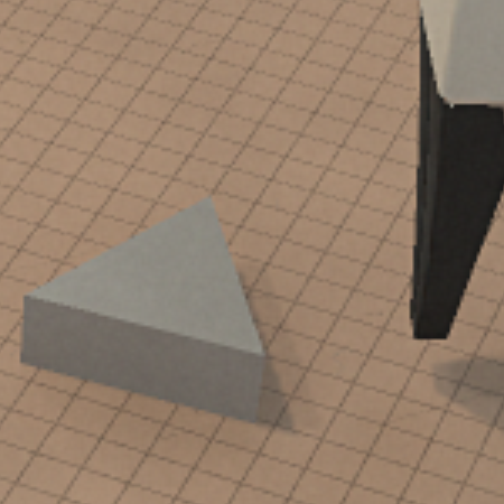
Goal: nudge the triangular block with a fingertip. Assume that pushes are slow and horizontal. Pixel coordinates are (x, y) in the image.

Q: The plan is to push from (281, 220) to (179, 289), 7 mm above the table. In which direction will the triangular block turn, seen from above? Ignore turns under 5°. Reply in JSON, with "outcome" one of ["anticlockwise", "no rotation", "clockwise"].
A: {"outcome": "anticlockwise"}
